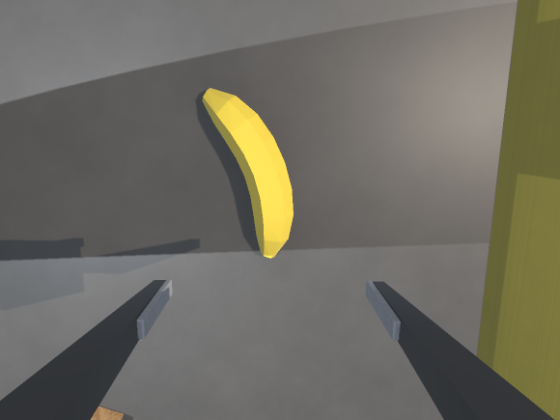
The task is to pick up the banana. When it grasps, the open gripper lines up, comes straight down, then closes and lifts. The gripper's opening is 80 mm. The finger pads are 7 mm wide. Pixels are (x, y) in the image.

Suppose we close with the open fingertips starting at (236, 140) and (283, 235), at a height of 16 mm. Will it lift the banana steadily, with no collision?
No
